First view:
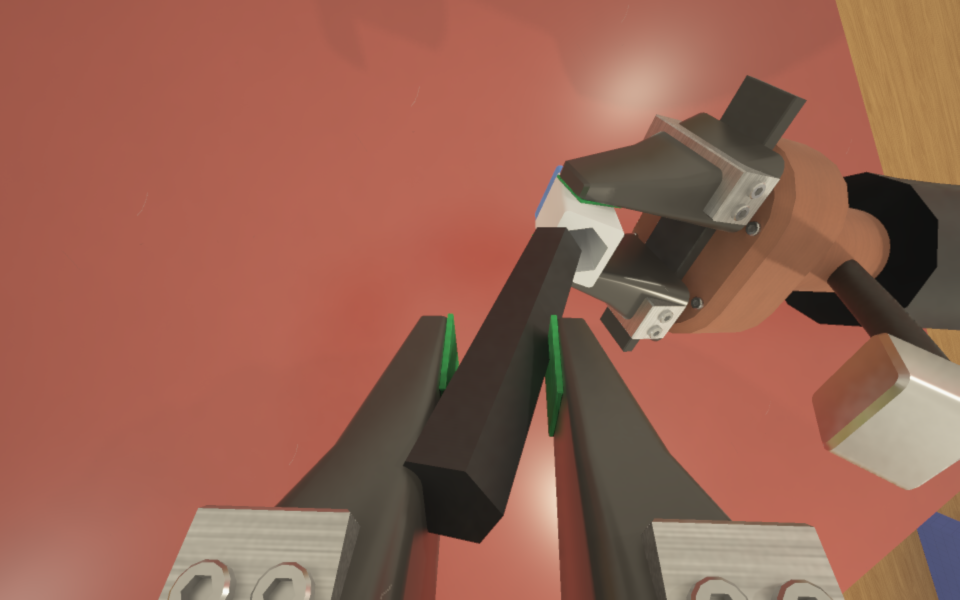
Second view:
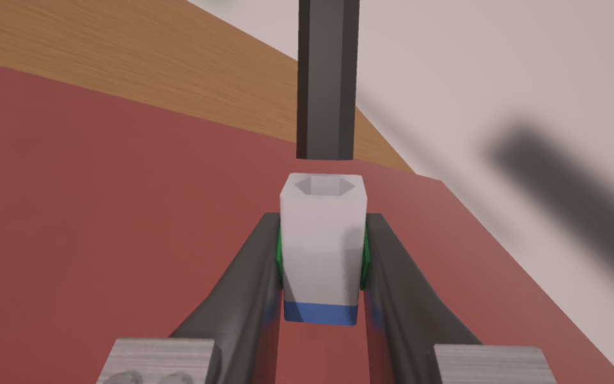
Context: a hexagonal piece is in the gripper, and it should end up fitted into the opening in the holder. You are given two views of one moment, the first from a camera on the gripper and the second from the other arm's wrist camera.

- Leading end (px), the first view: (552, 250)
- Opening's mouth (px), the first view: (579, 251)
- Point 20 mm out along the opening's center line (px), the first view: (586, 286)
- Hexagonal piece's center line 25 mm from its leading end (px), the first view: (535, 289)
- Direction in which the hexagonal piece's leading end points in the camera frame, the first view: [0.29, -0.48, 0.83]
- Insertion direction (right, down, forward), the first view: [0.07, -0.57, 0.82]
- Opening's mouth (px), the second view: (324, 185)
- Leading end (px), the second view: (324, 159)
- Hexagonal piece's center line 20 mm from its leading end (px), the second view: (326, 89)
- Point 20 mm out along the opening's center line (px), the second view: (326, 110)
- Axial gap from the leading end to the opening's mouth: 5 mm
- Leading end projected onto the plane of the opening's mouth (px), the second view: (323, 174)
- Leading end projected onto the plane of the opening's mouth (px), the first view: (551, 242)
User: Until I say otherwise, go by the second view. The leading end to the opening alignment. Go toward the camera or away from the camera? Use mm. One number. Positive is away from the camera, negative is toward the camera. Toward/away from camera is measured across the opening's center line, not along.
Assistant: -9
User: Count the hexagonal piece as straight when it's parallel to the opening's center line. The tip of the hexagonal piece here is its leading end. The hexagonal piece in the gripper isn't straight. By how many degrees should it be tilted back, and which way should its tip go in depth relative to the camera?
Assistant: 13.7°, tip away from the camera
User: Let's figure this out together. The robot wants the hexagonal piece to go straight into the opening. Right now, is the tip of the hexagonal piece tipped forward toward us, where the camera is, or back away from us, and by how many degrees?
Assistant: Forward toward us, 13.7 degrees.
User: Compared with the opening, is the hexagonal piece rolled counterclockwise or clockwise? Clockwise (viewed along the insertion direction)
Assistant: Clockwise
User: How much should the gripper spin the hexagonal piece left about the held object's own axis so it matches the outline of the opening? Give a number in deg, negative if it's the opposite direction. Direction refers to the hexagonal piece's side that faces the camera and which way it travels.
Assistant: -2.3
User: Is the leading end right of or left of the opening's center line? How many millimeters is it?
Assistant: 0 mm
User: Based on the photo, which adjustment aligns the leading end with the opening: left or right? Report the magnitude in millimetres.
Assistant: 0 mm
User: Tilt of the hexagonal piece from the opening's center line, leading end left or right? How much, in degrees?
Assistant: 0.2° left
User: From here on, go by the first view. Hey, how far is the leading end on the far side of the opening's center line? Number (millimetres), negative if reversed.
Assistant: -4
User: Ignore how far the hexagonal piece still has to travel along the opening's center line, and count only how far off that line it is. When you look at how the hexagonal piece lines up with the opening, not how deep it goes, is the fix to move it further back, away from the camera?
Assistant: Yes
